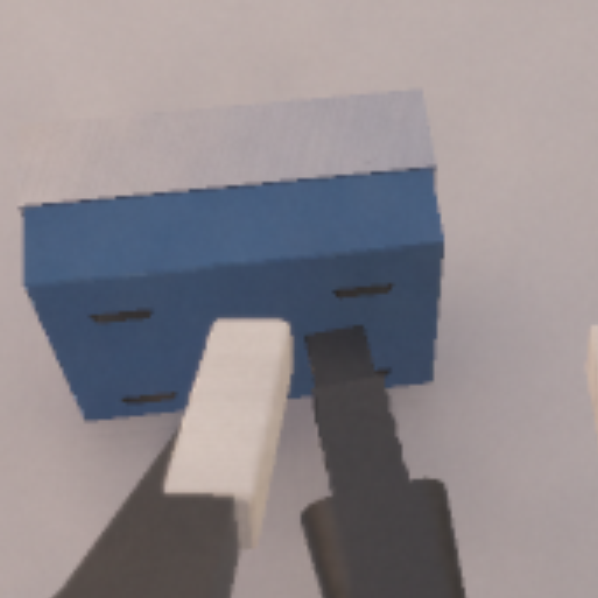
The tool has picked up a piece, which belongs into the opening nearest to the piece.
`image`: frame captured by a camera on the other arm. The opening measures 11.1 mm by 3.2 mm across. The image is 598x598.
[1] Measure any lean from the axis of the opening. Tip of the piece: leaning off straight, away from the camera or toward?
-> Away

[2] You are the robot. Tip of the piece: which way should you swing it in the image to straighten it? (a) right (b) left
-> a

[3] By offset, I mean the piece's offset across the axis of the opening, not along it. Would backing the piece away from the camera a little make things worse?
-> Yes

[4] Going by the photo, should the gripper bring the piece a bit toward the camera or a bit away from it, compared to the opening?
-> A bit toward the camera, 1.9 mm.

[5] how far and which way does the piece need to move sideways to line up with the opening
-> 6.2 mm right

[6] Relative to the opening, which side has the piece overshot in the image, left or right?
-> Left

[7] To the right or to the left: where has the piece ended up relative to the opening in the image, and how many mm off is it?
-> To the left, 6.2 mm
